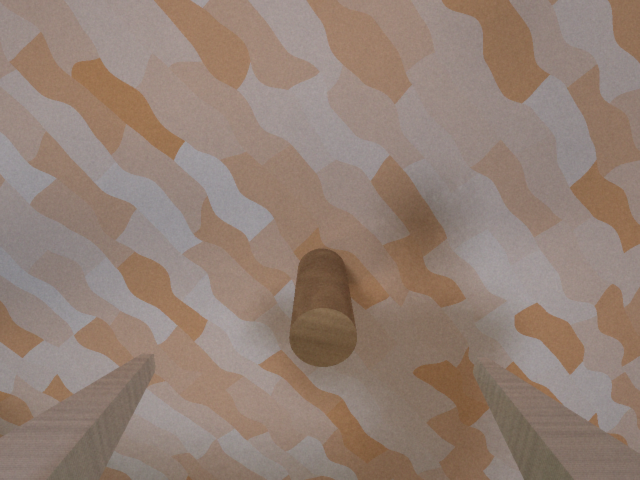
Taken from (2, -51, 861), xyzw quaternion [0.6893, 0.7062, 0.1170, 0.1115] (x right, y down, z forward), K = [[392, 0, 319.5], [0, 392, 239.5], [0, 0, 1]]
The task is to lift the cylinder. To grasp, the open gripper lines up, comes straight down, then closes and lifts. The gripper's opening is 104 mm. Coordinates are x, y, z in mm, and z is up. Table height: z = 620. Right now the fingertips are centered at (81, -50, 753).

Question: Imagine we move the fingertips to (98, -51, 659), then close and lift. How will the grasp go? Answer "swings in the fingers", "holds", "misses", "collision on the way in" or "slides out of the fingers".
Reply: holds

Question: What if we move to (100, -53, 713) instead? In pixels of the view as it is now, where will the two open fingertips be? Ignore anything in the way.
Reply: (190, 341) and (428, 344)

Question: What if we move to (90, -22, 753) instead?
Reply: (243, 385) and (554, 388)

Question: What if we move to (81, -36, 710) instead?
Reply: (227, 300) and (468, 303)

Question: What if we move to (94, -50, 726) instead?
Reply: (185, 346) and (443, 349)
